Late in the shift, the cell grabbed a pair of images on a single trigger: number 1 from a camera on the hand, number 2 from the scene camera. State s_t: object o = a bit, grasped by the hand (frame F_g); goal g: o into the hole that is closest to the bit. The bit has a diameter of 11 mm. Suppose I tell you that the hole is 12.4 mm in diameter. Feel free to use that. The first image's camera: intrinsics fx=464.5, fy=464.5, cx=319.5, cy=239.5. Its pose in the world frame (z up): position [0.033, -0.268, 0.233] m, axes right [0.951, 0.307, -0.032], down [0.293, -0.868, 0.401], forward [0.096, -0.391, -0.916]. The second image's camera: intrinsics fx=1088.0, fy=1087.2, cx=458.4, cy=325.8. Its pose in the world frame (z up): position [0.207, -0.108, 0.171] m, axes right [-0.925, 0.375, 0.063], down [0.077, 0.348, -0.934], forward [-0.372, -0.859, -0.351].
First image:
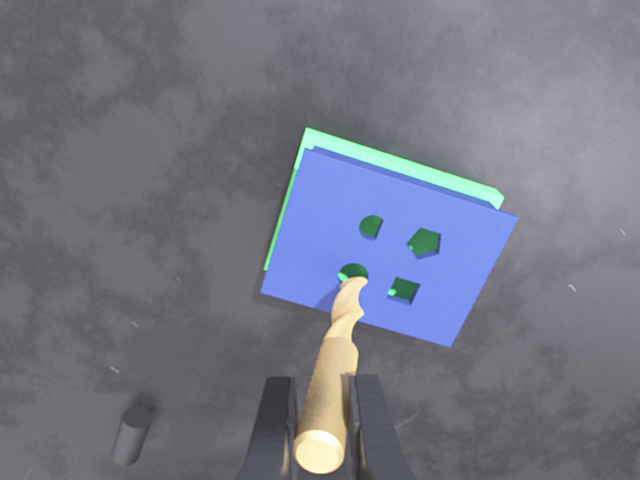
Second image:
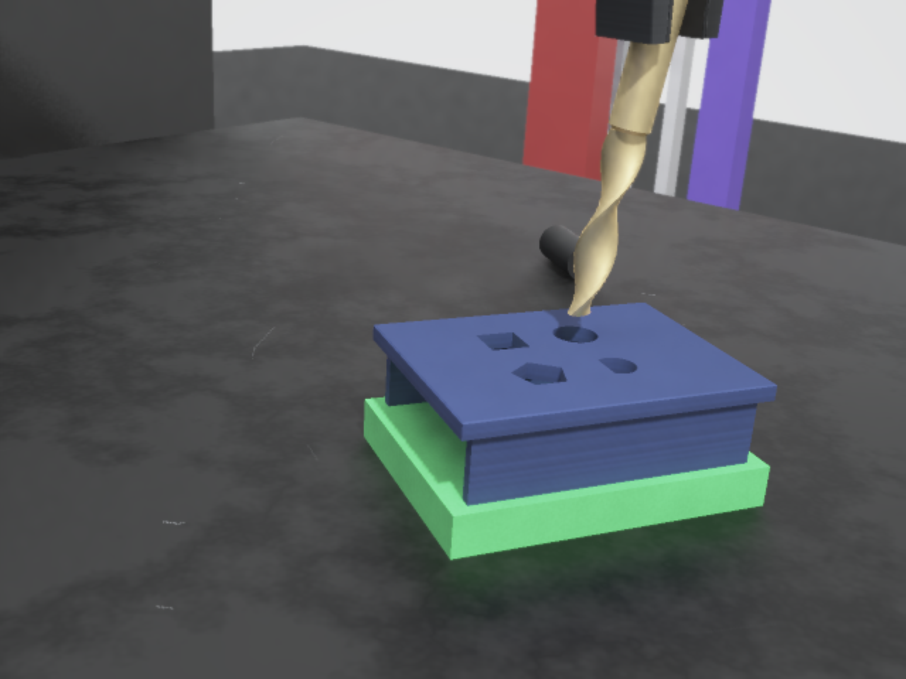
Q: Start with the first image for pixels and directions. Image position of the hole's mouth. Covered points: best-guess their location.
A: (353, 276)
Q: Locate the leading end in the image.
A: (353, 283)
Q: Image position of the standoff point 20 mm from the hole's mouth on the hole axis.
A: (355, 302)
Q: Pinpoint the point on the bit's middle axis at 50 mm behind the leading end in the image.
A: (339, 352)
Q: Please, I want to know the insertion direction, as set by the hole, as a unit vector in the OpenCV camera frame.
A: [0.03, -0.40, 0.92]
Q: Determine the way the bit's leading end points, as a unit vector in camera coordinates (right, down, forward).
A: [0.15, -0.31, 0.94]
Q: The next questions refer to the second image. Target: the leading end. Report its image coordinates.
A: (579, 311)
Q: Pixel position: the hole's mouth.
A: (575, 334)
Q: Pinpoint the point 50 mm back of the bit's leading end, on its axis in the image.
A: (628, 130)
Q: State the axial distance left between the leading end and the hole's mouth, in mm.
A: 6.7 mm
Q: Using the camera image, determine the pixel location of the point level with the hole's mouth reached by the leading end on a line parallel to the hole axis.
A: (576, 334)
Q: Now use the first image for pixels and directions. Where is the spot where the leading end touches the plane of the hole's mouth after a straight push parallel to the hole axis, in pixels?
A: (353, 275)
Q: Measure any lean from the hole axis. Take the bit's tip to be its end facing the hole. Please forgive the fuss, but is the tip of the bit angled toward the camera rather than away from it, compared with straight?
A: No
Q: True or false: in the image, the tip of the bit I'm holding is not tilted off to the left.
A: True
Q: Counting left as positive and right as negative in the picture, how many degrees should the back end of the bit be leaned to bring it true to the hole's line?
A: -6°
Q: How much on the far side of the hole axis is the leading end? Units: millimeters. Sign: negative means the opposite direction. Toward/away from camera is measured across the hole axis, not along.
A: -0.5
